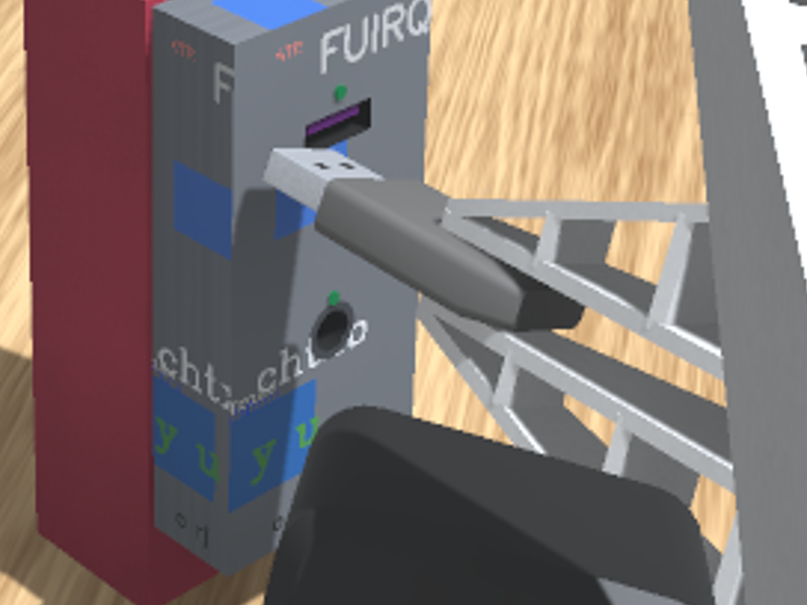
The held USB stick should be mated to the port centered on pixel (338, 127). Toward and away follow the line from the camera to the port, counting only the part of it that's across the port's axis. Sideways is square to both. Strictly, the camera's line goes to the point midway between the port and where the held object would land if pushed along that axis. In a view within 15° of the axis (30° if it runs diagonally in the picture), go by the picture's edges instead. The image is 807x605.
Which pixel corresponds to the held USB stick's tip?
(297, 164)
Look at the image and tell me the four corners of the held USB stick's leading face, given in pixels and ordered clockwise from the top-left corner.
(271, 147), (332, 148), (321, 181), (260, 180)
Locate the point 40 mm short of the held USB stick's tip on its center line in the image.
(541, 303)
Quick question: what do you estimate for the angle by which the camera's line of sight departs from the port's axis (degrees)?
52 deg
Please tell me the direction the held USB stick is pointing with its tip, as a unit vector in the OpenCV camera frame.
[-0.66, -0.33, 0.68]
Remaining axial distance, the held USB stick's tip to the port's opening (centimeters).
0.3 cm
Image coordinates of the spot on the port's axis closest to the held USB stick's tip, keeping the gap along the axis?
(357, 136)
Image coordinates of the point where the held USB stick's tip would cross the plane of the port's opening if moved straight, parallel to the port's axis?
(278, 154)
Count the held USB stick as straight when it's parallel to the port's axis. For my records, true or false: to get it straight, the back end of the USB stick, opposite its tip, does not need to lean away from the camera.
True
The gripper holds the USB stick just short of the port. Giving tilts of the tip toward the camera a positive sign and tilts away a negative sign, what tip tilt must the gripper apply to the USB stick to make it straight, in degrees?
-2°
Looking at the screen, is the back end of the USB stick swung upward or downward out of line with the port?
downward
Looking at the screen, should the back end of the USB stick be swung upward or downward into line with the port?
upward
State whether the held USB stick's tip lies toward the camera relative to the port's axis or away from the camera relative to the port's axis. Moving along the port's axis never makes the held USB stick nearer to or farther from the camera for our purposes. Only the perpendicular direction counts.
Toward
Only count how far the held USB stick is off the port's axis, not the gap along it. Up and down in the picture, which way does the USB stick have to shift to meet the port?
Up
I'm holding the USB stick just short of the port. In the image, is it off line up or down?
down
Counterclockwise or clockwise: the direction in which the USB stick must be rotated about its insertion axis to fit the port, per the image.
counterclockwise
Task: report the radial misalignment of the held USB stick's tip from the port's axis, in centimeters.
1.1 cm
